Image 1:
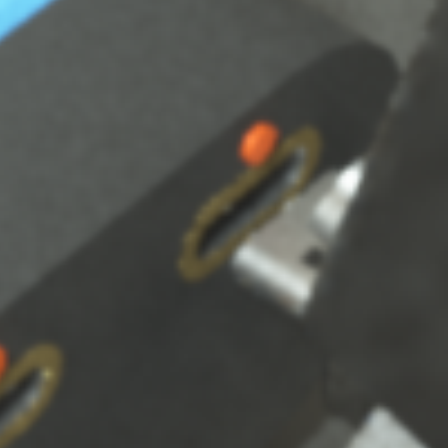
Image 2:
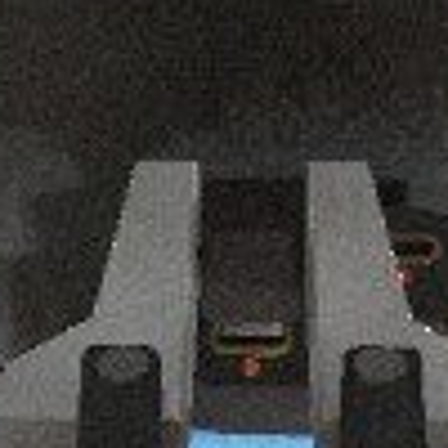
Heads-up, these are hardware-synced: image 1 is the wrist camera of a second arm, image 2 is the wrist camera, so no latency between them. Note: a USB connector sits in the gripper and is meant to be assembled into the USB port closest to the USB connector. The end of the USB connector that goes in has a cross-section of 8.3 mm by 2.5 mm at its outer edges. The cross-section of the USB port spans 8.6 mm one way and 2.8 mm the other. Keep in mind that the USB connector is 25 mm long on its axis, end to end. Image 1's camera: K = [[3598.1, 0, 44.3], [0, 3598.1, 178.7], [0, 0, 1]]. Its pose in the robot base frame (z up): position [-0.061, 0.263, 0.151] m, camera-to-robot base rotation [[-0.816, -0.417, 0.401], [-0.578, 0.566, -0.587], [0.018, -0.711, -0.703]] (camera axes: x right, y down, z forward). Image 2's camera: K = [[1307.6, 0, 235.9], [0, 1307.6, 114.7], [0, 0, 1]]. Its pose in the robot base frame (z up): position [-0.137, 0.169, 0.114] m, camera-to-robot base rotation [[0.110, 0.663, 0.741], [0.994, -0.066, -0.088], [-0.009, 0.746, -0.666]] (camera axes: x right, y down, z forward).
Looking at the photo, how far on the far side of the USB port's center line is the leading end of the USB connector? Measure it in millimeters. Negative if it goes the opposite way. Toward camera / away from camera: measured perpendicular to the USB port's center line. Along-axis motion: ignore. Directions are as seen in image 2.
0.0
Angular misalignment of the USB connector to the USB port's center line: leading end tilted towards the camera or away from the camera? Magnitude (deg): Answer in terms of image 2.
0°
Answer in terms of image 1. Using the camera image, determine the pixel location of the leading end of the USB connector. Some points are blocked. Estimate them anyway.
(282,223)
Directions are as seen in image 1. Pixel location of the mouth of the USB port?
(250,203)
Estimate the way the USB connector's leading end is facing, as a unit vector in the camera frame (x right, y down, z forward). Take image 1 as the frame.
[-0.75, -0.48, 0.46]
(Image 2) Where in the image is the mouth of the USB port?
(251,337)
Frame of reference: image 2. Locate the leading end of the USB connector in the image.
(251,328)
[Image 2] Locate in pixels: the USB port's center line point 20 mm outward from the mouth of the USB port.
(251,241)
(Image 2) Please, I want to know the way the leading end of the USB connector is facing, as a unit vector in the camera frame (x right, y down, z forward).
[0.01, 0.67, 0.74]
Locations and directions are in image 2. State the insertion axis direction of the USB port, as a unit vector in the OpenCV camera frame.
[0.01, 0.67, 0.75]
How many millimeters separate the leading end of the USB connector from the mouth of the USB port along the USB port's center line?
2.0 mm
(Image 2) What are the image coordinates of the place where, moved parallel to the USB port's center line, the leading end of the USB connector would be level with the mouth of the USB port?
(251,337)
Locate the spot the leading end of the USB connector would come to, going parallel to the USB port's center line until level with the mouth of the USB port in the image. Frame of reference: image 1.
(250,203)
